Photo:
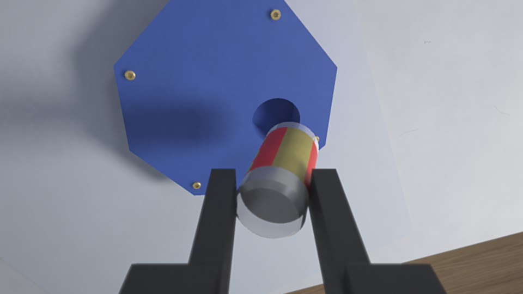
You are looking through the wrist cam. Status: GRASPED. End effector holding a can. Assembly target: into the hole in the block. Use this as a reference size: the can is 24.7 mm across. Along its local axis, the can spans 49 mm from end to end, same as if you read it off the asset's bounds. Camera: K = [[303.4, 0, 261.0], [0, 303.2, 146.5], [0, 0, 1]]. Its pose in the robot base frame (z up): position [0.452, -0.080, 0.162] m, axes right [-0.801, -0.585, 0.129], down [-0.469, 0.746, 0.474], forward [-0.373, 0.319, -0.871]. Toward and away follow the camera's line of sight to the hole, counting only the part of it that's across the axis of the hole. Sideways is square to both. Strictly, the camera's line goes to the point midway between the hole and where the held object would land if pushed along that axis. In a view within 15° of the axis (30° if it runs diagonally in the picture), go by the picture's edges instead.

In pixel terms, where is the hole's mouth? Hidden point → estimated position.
[276, 121]

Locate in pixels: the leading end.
[291, 144]

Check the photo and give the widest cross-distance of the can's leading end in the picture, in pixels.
45

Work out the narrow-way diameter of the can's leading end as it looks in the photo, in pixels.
39

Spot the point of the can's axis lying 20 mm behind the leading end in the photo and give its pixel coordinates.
[283, 167]

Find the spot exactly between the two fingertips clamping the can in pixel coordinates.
[273, 186]

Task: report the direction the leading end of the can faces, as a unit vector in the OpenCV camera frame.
[0.25, -0.46, 0.85]

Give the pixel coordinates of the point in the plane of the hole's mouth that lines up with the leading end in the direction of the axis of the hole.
[282, 123]

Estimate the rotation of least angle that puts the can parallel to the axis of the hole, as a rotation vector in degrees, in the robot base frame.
[13, -18, 0]

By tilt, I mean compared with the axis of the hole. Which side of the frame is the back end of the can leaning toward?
Left

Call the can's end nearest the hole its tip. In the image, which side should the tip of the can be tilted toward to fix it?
Left

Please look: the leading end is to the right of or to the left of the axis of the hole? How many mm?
2.3 mm right

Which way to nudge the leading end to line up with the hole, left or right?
left

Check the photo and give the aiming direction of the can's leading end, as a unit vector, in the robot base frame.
[-0.30, -0.22, -0.93]

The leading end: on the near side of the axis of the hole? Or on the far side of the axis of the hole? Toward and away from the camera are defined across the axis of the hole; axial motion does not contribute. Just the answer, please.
far side

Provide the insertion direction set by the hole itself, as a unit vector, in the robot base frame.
[0.00, 0.00, -1.00]

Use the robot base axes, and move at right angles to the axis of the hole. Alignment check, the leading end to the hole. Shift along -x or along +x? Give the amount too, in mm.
3.5 mm +x

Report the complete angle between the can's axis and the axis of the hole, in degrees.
22
